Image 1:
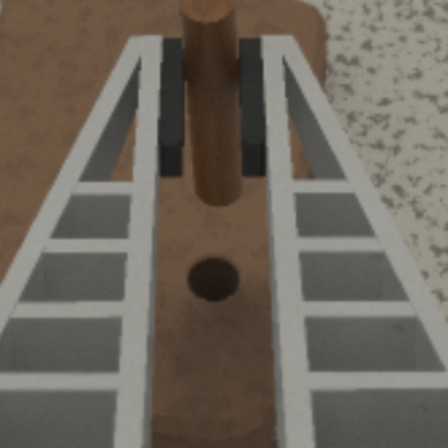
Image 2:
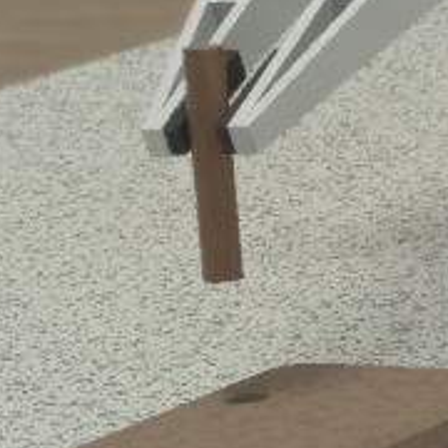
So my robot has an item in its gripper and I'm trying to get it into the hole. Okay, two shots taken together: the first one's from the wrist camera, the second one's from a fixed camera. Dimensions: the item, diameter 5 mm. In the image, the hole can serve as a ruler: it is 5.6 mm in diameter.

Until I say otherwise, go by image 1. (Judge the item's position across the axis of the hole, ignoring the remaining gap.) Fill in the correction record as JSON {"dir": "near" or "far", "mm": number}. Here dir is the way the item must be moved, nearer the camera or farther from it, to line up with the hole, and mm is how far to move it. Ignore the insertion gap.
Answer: {"dir": "near", "mm": 0.7}
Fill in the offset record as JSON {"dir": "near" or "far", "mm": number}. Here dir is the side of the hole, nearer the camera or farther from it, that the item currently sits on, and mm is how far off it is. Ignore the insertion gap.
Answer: {"dir": "far", "mm": 0.7}
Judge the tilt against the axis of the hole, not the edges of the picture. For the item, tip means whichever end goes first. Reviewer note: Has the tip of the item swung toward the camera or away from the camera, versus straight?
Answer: The tip has swung 1.6° away from the camera.
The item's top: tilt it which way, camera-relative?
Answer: Away from the camera.
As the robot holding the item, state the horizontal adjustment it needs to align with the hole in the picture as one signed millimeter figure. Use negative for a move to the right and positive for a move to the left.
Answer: +0.6 mm
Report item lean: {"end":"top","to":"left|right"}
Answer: {"end":"top","to":"left"}
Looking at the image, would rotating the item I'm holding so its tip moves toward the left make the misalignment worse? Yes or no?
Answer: No
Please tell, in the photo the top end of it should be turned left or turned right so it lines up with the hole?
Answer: right
